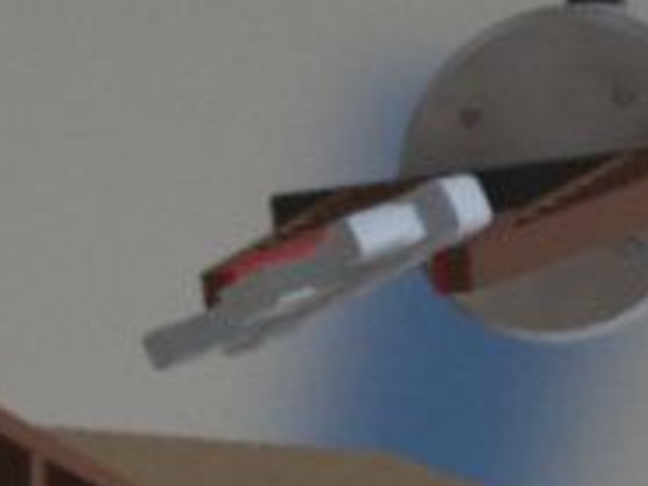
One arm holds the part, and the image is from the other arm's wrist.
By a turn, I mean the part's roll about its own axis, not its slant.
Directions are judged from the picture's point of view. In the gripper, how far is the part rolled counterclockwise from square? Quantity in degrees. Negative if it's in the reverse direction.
+22.8

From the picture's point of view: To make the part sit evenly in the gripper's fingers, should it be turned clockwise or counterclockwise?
clockwise

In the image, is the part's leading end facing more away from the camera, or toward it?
toward
